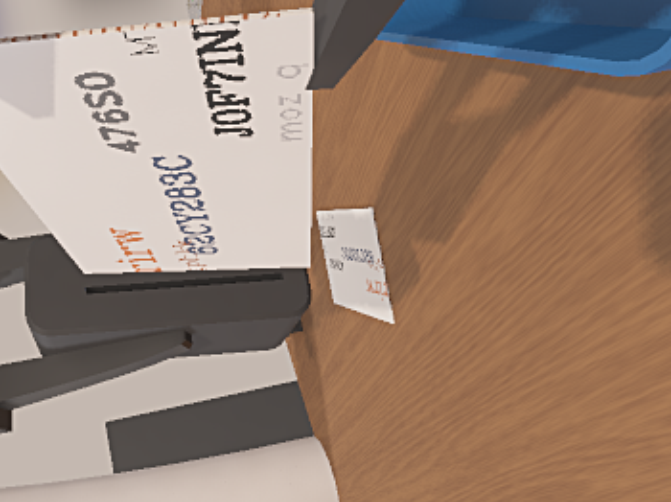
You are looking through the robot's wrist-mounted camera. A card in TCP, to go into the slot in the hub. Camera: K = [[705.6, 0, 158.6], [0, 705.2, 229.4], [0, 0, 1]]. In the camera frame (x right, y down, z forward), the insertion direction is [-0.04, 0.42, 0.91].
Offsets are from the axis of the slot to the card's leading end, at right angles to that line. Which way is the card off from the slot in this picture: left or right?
right
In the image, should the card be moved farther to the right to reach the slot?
No
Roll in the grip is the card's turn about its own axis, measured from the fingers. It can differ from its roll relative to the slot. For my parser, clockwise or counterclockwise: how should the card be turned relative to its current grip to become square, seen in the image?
counterclockwise
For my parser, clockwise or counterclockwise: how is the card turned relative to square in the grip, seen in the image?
clockwise
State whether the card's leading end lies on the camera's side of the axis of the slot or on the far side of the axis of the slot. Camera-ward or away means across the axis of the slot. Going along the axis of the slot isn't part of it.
Camera's side
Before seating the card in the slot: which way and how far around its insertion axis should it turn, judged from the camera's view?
counterclockwise 7.6°
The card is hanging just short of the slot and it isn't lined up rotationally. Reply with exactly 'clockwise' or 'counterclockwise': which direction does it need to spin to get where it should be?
counterclockwise
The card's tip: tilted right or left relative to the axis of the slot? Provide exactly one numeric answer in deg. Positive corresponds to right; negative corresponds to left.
+12.7
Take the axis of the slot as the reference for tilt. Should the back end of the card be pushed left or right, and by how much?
Right, 12.7°
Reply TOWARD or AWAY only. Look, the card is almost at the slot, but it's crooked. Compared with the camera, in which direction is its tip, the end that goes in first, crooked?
AWAY
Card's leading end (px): (194, 268)
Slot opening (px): (185, 283)
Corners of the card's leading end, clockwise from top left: (90, 270), (304, 263), (304, 267), (90, 273)
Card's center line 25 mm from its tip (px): (176, 225)
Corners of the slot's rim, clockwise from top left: (87, 287), (281, 273), (282, 279), (87, 294)
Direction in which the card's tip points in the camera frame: [0.19, 0.41, 0.89]
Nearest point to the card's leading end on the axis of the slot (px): (194, 243)
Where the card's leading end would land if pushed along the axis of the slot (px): (185, 306)
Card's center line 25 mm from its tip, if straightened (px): (204, 224)
